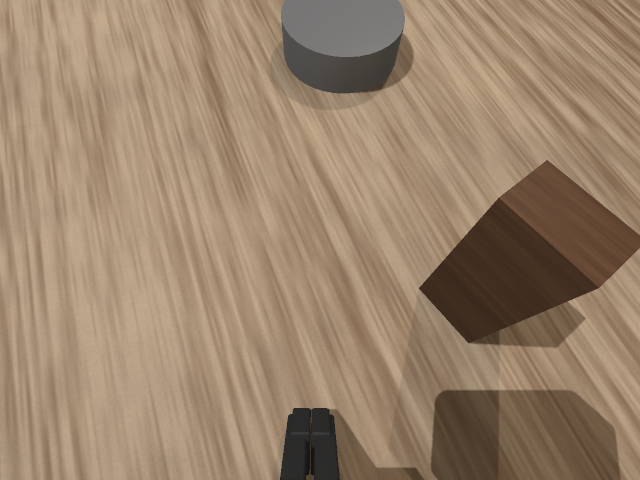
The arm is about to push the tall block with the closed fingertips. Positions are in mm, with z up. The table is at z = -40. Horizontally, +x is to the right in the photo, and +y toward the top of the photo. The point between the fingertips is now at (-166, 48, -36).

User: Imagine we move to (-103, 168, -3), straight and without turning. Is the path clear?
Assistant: No.
